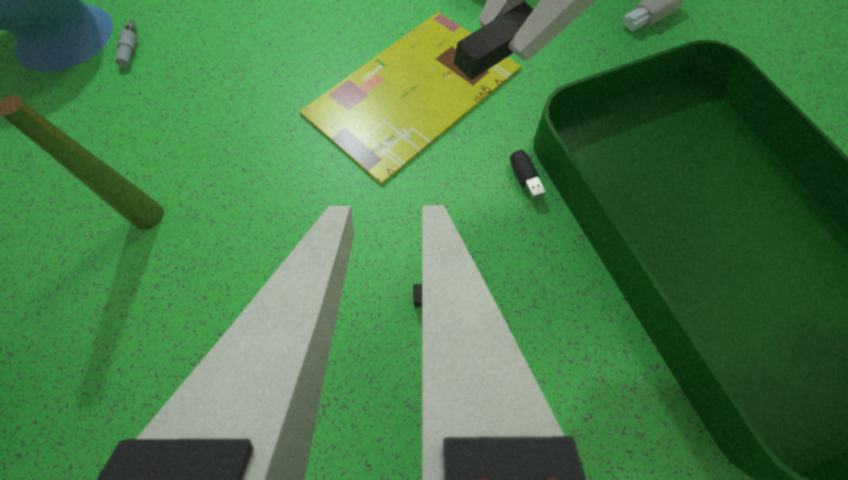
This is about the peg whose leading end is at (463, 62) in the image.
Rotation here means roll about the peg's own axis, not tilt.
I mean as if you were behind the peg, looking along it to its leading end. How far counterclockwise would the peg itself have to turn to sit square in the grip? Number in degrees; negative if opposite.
-7
